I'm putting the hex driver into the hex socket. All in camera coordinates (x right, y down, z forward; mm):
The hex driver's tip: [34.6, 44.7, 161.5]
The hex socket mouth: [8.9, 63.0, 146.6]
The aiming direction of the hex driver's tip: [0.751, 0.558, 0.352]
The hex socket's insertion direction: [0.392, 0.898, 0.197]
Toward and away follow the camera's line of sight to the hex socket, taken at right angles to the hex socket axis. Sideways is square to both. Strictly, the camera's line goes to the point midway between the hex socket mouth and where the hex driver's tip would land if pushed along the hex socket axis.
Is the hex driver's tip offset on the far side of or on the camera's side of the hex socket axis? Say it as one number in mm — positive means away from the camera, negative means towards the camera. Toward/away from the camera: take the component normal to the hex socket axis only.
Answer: +15.5
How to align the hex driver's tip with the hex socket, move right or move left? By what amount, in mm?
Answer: Left, 31.0 mm
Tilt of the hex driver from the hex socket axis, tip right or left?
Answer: Right
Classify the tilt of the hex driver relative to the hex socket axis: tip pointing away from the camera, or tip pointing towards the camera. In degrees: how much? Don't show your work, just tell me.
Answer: Away, 12 degrees
